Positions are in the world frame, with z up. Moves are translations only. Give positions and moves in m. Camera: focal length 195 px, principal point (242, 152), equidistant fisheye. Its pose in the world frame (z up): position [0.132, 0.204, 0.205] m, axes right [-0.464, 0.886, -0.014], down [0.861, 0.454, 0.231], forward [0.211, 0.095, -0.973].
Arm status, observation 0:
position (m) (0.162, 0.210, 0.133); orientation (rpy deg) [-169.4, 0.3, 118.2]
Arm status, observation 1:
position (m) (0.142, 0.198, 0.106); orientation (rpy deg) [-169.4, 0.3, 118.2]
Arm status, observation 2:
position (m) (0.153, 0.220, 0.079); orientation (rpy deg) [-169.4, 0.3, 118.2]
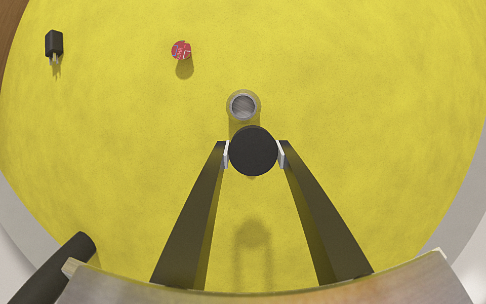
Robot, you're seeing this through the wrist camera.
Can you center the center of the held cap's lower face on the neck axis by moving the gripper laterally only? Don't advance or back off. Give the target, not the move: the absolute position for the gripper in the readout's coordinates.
(0.132, 0.202, 0.079)
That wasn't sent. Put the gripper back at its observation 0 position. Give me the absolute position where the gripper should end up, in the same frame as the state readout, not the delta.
(0.162, 0.210, 0.133)
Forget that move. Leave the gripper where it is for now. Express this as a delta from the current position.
(0.000, 0.000, 0.000)
